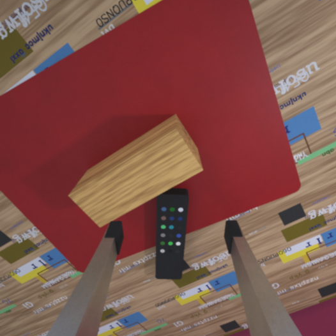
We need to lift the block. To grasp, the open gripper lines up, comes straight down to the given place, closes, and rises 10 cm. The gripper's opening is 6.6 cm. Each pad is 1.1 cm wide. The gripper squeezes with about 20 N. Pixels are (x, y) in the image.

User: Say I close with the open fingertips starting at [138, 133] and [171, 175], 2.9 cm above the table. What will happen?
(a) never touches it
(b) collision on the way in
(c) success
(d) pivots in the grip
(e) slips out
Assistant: c
